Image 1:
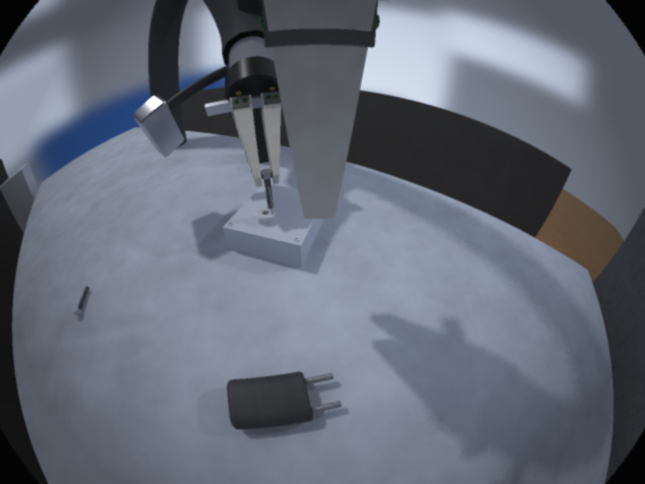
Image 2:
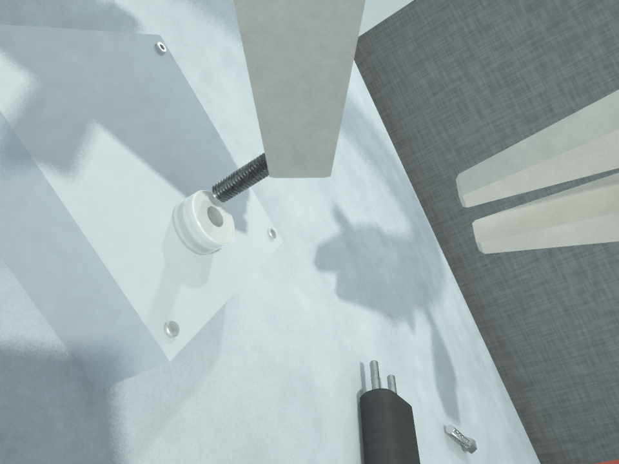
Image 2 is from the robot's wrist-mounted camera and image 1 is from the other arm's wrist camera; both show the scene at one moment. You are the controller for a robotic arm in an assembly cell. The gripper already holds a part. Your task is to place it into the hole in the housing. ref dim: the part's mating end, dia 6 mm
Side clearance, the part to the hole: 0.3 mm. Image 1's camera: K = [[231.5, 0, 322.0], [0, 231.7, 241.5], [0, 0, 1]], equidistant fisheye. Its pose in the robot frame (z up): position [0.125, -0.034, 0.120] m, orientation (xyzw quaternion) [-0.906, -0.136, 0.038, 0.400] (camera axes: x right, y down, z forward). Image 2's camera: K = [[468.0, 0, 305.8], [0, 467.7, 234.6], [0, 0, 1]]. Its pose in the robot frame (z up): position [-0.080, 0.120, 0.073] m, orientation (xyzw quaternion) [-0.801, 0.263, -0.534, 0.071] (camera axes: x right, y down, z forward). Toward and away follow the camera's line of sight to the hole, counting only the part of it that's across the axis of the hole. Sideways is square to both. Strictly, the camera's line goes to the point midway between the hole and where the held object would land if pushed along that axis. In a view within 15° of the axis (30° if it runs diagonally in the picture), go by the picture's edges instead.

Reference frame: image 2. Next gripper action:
Swing the part's tail end 2 degrees away from the camera, pivoting on its leading end. Shift the part 5 mm down in the image and 3 mm toward the camera. Then push it straight in.
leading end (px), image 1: (270, 207)
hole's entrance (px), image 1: (265, 212)
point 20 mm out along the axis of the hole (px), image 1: (263, 193)
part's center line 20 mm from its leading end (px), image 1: (268, 188)
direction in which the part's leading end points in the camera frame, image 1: [-0.01, 0.76, 0.65]
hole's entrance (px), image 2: (215, 216)
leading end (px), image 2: (218, 194)
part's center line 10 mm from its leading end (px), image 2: (244, 178)
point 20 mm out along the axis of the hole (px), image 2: (270, 185)
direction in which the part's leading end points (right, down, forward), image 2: [-0.79, 0.40, 0.46]
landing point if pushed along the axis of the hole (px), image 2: (211, 198)
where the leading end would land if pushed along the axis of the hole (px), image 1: (271, 210)
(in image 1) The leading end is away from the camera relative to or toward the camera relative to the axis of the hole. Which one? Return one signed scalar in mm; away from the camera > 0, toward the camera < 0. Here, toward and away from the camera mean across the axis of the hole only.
3
